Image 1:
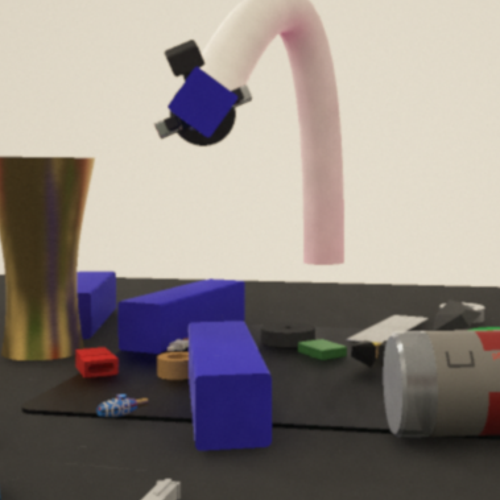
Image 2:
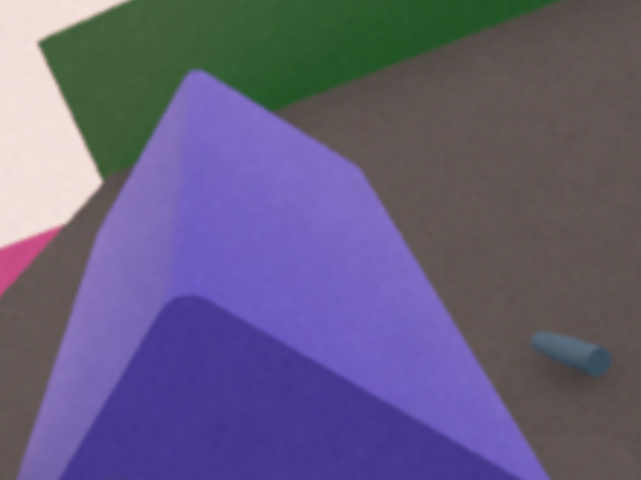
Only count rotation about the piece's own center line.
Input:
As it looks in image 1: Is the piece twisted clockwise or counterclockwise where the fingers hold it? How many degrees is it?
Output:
Counterclockwise, 30.4°

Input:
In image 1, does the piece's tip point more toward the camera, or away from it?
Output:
Toward

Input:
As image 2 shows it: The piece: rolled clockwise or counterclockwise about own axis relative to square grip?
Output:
Clockwise
